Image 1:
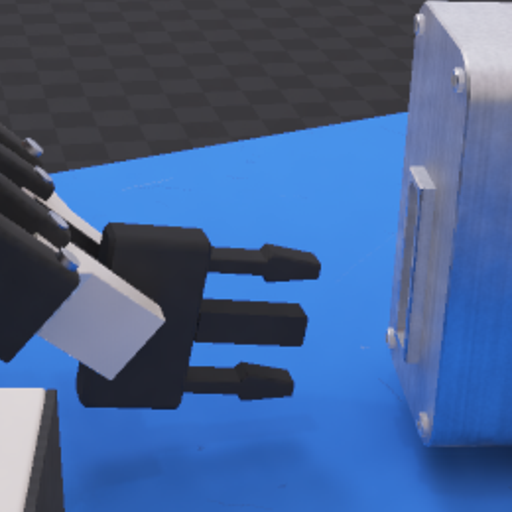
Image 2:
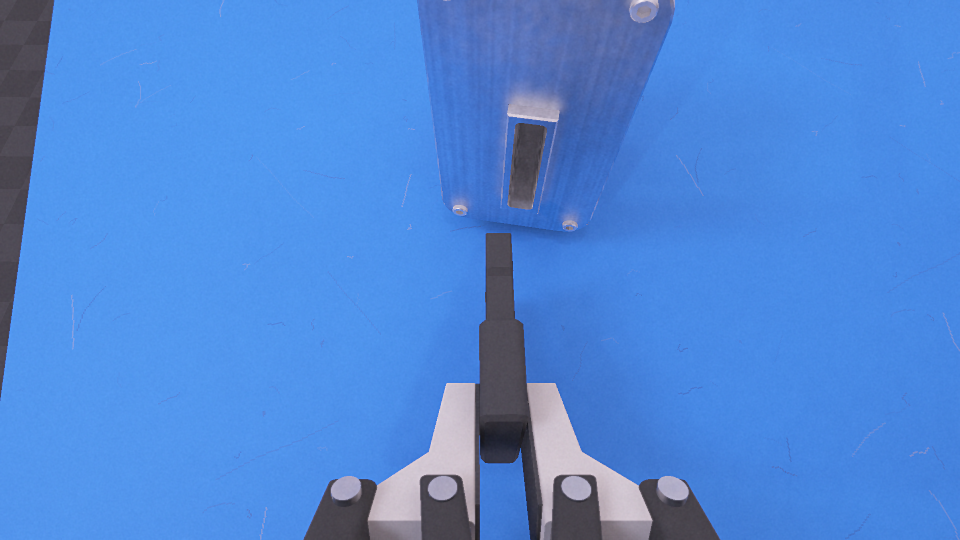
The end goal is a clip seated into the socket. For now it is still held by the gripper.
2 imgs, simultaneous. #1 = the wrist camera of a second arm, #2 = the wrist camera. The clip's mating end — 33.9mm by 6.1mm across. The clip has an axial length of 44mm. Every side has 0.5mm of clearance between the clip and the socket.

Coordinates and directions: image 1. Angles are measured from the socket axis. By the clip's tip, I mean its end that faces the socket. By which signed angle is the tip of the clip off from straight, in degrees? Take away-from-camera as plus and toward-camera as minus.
+12°
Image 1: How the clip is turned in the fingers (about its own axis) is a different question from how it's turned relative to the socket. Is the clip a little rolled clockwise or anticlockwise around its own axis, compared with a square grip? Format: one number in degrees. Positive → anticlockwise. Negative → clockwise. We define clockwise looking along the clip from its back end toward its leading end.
1
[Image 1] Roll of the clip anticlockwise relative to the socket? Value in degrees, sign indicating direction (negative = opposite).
1
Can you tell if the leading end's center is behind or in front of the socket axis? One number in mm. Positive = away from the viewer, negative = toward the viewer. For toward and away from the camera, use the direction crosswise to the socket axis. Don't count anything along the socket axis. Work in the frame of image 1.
10.5
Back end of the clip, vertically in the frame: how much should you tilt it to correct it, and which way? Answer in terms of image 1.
3°, down
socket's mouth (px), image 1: (406, 265)
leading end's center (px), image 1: (302, 325)
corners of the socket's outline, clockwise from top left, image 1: (410, 178), (418, 193), (403, 349), (396, 332)
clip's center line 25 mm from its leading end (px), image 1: (186, 319)
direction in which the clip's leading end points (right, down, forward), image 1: [0.95, 0.11, 0.30]
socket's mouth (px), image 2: (524, 171)
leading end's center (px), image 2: (496, 268)
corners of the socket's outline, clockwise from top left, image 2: (515, 122), (547, 126), (532, 210), (507, 206)
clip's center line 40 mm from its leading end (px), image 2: (500, 424)
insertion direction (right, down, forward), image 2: [0.16, -0.90, 0.41]
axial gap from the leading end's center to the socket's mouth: 19.9 mm
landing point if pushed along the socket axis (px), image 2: (507, 203)
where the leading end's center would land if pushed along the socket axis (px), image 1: (397, 324)
